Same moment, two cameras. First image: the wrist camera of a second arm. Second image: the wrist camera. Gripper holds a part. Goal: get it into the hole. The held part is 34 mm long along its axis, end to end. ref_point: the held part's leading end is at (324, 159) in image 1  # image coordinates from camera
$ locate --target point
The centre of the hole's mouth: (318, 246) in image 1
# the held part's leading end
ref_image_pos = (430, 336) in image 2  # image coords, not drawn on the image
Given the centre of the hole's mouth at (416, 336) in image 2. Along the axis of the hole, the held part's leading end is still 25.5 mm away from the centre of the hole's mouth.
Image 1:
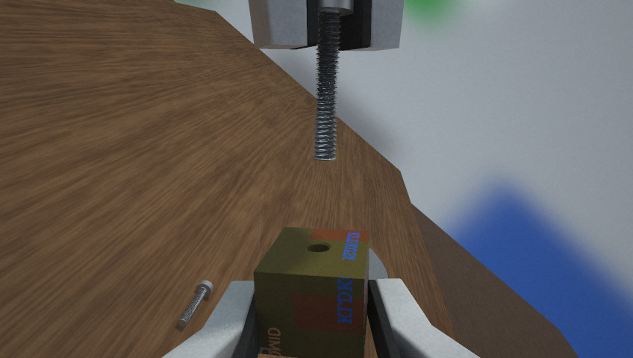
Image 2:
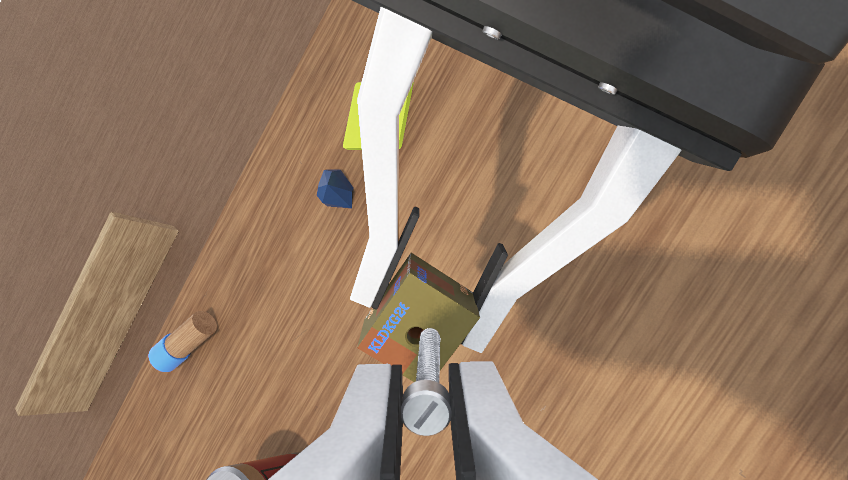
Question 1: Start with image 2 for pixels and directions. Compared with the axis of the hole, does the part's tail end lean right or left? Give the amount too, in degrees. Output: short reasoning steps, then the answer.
Tip at (430, 336)
30 mm back along its center line: (426, 403)
If it were straight, that would be at (433, 404)
The difference has a component of 7.1 px left
At about 5.25 px/mm, that's 7.1 / 5.25 = 1.4 mm
Its tail end leans asin(1.4 / 30) = 3° that way, so its tip points right
Answer: Left, 3°
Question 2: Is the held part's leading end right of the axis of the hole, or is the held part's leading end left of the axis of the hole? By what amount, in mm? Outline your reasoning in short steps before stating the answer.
Tip at (430, 336), hole at (416, 336)
Gap along the axis ≈ 25.5 mm
Pushed straight in, it lands at (428, 299)
Its miss has a component of 12.6 px right
Scale that way ≈ 3.38 px/mm
Offset = 12.6 / 3.38 = 3.7 mm
Answer: Right, 3.7 mm
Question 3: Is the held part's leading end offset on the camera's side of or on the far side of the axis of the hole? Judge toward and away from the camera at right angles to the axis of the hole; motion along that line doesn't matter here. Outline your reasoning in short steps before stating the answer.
Image 2: tip at (430, 336), hole at (416, 336)
Image 1: tip at (324, 159), hole at (318, 246)
Let g be the gap along the axis, d the offset away from image 2's camera, and s the offset to the right in image 2
s ≈ 3.7 mm
In image 2 it looks 0.1 mm out along the axis: 0.42 g + 0.91 d - 0.03 s = 0.1
In image 1 it looks 18.4 mm out along the axis: 0.92 g + 0.36 d - 0.17 s = 18.4
Solving: g = 25.1 mm, d = -11.4 mm
Answer: Camera's side
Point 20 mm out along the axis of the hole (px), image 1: (316, 171)
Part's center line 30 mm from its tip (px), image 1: (329, 8)
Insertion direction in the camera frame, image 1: [0.02, 0.97, 0.24]
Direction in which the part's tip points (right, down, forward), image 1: [-0.03, 0.97, 0.23]
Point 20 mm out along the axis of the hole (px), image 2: (416, 369)
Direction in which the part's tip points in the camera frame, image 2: [0.04, -0.25, 0.97]
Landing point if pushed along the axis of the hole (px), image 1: (325, 268)
